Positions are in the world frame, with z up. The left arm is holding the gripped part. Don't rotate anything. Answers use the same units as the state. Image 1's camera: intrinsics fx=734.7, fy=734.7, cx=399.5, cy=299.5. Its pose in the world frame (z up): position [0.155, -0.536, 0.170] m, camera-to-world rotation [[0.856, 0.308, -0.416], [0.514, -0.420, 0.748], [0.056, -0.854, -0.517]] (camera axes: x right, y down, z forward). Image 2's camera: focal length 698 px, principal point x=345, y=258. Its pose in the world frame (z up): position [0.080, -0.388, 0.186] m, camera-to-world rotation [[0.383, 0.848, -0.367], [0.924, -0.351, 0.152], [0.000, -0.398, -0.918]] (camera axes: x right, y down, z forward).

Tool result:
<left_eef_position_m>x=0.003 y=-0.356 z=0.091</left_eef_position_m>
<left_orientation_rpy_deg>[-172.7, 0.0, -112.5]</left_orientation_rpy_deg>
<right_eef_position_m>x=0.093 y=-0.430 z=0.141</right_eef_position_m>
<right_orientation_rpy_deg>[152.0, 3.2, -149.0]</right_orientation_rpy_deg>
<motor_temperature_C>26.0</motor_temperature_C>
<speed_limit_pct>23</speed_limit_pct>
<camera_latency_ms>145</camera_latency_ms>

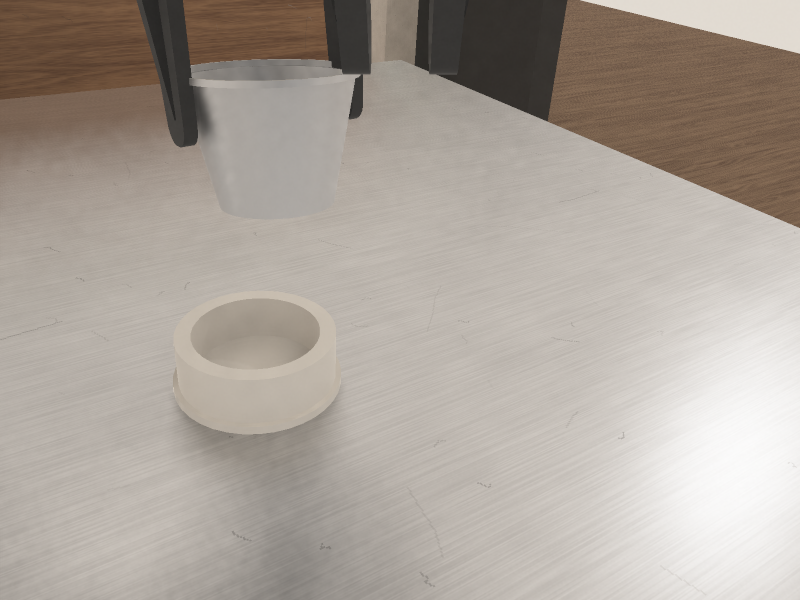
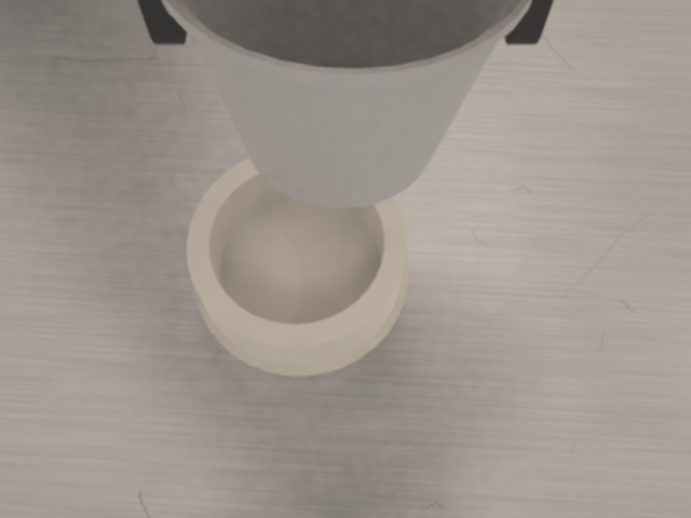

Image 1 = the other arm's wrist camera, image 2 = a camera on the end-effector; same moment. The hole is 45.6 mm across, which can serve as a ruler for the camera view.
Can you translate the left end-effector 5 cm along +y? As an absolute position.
x=0.003 y=-0.306 z=0.091
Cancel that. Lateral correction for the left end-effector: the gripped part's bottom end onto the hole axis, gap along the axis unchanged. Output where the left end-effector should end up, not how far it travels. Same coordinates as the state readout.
x=0.001 y=-0.368 z=0.091
